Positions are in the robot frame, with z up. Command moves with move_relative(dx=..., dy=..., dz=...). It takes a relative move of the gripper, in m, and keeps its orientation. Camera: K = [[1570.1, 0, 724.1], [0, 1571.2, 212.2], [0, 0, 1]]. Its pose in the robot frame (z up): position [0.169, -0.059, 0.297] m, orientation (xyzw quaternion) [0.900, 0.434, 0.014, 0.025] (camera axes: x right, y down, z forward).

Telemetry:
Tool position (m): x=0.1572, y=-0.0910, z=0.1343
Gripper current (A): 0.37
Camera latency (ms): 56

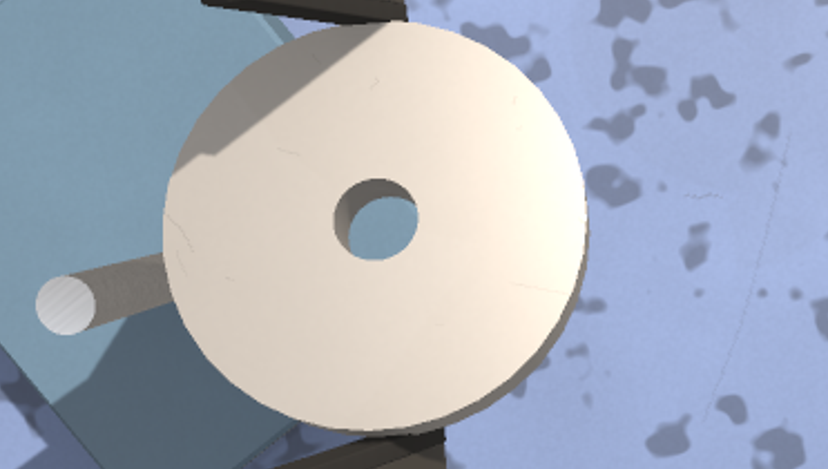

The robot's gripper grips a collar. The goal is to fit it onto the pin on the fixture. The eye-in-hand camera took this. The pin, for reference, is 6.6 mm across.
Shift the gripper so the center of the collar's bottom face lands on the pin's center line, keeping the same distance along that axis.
move_relative(dx=-0.0175, dy=-0.0362, dz=0.0000)

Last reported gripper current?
0.37 A
